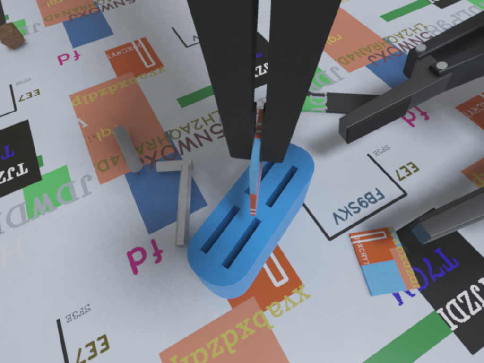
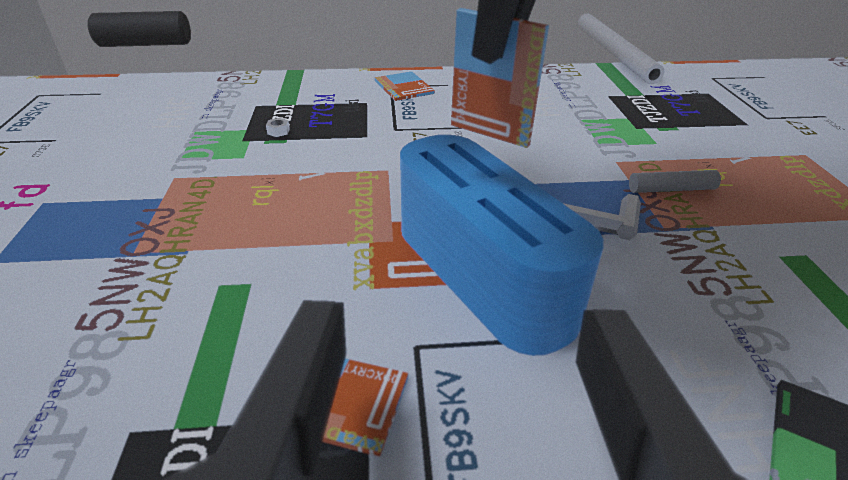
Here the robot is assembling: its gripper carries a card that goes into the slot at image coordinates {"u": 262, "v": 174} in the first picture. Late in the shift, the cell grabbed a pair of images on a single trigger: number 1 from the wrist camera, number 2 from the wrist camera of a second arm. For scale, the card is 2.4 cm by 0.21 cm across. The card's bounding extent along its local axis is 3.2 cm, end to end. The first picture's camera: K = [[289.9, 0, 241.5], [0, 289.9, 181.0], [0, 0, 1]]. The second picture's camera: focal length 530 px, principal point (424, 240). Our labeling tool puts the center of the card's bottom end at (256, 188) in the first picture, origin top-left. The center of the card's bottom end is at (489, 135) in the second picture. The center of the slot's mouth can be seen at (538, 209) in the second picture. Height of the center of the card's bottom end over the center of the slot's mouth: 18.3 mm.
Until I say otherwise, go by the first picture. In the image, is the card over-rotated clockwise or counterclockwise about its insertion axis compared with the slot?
counterclockwise
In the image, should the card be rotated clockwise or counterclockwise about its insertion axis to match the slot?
clockwise
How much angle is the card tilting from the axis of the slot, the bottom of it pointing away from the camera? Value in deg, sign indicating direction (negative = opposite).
-1
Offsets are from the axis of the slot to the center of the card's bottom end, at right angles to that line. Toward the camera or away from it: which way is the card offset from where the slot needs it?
Toward
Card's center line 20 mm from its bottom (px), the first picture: (257, 159)
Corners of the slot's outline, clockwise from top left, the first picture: (272, 155), (278, 158), (250, 195), (244, 192)
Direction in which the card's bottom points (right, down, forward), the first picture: [0.03, 0.51, 0.86]
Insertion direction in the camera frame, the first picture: [0.04, 0.50, 0.86]
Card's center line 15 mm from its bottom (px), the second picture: (494, 84)
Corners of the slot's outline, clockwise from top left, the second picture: (506, 190), (515, 187), (574, 230), (564, 234)
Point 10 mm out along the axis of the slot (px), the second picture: (543, 179)
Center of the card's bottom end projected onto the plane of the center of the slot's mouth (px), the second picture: (484, 190)
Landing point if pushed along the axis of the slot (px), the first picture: (256, 207)
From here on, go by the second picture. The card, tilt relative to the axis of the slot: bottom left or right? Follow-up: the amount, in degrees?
0°
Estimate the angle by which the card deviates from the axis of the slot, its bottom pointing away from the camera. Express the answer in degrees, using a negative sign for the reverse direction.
1
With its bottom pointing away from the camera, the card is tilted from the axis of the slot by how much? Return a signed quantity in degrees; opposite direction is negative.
1
